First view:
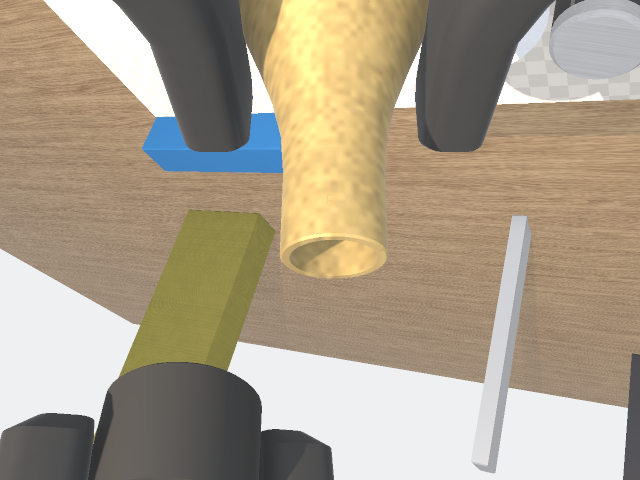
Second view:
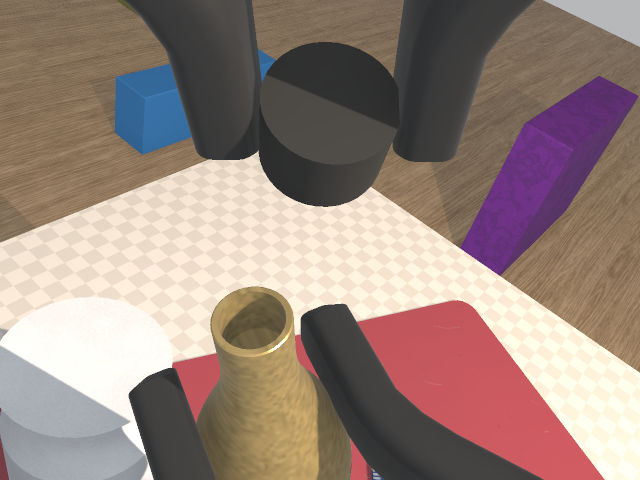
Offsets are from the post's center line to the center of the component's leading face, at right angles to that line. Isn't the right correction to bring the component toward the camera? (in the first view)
Yes
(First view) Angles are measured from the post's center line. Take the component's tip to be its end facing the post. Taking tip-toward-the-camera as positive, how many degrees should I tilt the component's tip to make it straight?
20 degrees
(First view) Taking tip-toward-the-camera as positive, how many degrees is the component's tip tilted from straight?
-20 degrees
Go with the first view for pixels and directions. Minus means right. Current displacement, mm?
13.8 mm
